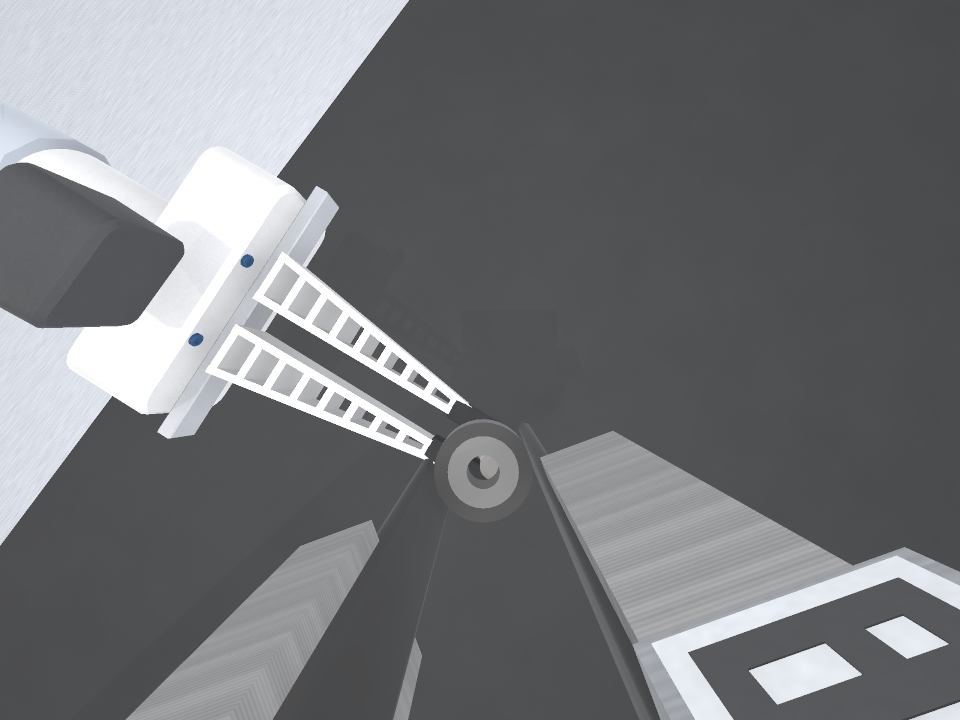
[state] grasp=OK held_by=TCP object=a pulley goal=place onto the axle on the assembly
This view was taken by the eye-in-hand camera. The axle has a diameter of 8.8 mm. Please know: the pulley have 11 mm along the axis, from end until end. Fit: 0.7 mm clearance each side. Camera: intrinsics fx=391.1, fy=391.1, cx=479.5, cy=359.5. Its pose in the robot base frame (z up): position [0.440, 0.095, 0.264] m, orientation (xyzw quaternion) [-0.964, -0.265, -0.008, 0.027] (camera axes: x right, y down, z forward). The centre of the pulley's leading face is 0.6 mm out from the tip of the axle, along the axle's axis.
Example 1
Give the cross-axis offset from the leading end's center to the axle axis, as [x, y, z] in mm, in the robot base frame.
[3.3, 0.7, 0.2]
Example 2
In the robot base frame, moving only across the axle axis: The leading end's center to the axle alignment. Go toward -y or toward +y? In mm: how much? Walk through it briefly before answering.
Move to the right ≈ 3.2 mm, along [0.86, 0.51, 0.05]
Move toward the bottom of the picture ≈ 1.1 mm, along [0.51, -0.86, 0.04]
y: 3.2 × 0.51 + 1.1 × -0.86 = 0.7 mm
Answer: +y, 0.7 mm
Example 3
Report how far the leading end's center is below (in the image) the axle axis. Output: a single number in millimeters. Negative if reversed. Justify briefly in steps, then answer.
Leading end at (483, 464), axle at (492, 467)
Gap along the axis ≈ 0.6 mm
Pushed straight on, it lands at (483, 464)
Its miss has a component of 3.3 px toward the top of the picture
Scale that way ≈ 3.05 px/mm
Offset = 3.3 / 3.05 = 1.1 mm
Answer: -1.1
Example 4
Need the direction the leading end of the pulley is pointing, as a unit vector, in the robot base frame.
[0.04, 0.02, -1.00]
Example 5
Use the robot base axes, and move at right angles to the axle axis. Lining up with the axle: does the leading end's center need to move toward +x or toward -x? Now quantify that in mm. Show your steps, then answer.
Move to the right ≈ 3.2 mm, along [0.86, 0.51, 0.05]
Move toward the bottom of the picture ≈ 1.1 mm, along [0.51, -0.86, 0.04]
x: 3.2 × 0.86 + 1.1 × 0.51 = 3.3 mm
Answer: +x, 3.3 mm
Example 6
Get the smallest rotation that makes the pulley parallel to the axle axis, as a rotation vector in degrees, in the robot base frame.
[-1, -1, 0]
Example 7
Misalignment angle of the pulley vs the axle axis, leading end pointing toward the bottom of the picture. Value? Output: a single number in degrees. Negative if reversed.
-2
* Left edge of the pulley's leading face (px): (438, 464)
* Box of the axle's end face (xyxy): [484, 458, 501, 476]
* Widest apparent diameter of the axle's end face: 18 px
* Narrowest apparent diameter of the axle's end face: 18 px
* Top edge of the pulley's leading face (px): (483, 419)
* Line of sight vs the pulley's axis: 12°
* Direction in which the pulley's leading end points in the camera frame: [0.01, 0.05, 1.00]
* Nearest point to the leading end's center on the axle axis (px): (492, 467)
